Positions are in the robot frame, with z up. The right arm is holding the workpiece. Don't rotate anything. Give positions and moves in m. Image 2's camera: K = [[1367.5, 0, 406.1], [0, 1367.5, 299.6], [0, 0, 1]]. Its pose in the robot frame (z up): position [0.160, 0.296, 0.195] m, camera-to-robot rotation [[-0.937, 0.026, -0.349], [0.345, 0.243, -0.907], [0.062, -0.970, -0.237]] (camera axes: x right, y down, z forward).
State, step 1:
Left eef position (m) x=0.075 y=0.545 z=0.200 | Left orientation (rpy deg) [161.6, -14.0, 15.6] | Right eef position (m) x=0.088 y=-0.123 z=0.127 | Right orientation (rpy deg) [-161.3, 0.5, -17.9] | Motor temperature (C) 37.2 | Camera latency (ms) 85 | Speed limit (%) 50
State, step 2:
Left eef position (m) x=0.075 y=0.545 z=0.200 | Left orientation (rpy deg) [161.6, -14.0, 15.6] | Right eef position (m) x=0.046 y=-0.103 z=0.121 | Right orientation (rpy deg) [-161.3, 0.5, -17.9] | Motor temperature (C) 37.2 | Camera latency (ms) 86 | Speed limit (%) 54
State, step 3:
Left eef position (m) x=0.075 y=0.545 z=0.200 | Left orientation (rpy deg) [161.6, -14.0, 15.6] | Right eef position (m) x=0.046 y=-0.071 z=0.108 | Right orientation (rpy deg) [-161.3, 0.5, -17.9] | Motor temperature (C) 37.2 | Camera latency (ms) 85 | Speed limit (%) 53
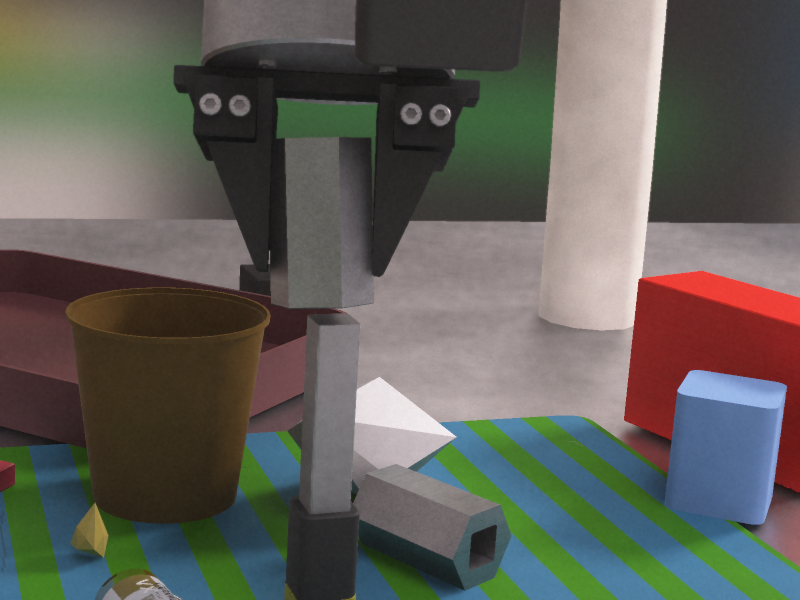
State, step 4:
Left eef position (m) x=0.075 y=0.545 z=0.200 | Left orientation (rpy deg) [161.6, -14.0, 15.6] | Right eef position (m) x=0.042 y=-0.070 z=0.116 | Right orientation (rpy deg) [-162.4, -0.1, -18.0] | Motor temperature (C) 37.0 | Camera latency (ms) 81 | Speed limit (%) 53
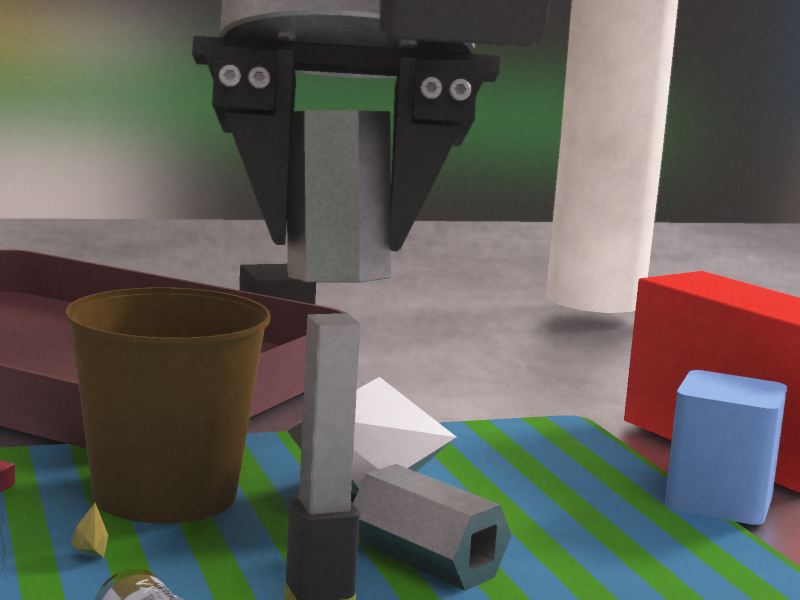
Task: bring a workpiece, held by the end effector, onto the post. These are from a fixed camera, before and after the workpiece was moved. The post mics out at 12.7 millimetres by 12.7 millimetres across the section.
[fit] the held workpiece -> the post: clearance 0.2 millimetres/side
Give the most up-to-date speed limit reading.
53%
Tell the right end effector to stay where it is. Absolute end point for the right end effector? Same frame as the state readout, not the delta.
x=0.042 y=-0.070 z=0.116
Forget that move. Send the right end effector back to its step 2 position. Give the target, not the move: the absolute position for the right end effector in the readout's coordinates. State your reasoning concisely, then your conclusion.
Now at x=0.042 y=-0.070 z=0.116
Move by x=0.004 y=-0.033 z=0.005
x: 0.042 + 0.004 = 0.046
y: -0.070 - 0.033 = -0.103
z: 0.116 + 0.005 = 0.121
So: x=0.046 y=-0.103 z=0.121
